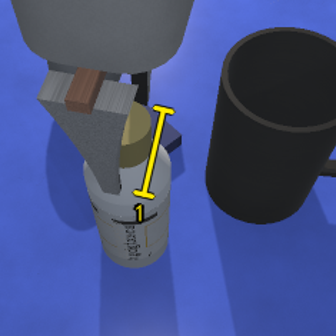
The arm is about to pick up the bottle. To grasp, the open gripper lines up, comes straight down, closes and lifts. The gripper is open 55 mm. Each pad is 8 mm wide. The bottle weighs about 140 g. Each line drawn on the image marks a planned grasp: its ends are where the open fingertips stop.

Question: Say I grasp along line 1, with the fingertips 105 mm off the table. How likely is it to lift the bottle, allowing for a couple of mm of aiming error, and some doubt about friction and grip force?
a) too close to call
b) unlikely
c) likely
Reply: b
